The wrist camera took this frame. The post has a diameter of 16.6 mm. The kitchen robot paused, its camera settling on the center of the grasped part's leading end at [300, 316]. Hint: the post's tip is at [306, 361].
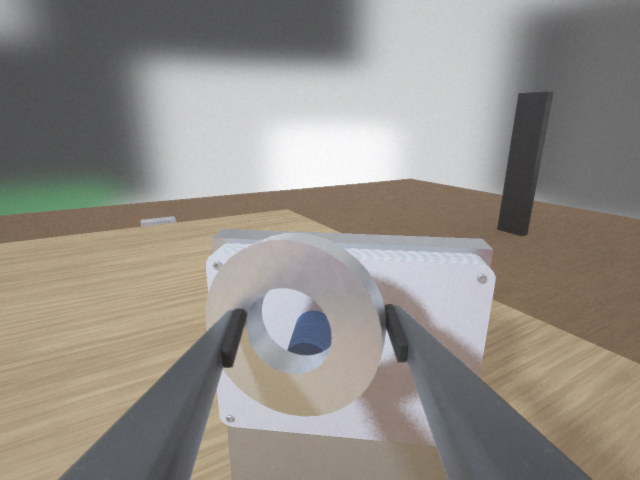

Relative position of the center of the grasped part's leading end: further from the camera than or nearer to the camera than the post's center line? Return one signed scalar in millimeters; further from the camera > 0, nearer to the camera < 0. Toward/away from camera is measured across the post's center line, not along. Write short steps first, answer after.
Leading end at [300, 316], post at [306, 361]
Gap along the axis ≈ 18.9 mm
Pushed straight on, it lands at [308, 290]
Its miss has a component of 69.4 px nearer to the camera
Scale that way ≈ 2.39 px/mm
Offset = 69.4 / 2.39 = 29.0 mm
=> -29.0
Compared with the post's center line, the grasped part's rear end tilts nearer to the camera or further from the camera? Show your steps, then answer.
Leading end at [300, 316]
10 mm back along its center line: [288, 331]
If it were straight, that would be at [294, 334]
The difference has a component of 1.4 px nearer to the camera
At about 3.1 px/mm, that's 1.4 / 3.1 = 0.5 mm
Its rear end leans asin(0.5 / 10) = 3° that way, so its leading end points further from the camera
=> Nearer
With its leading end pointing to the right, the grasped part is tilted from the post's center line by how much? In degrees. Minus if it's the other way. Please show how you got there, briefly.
Leading end at [300, 316]
10 mm back along its center line: [288, 331]
If it were straight, that would be at [294, 334]
The difference has a component of 7.0 px to the left
At about 3.58 px/mm, that's 7.0 / 3.58 = 2.0 mm
Its rear end leans asin(2.0 / 10) = 12° that way, so its leading end points to the right
=> 12
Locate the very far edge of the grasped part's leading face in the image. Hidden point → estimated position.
[281, 387]
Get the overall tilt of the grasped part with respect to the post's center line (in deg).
12
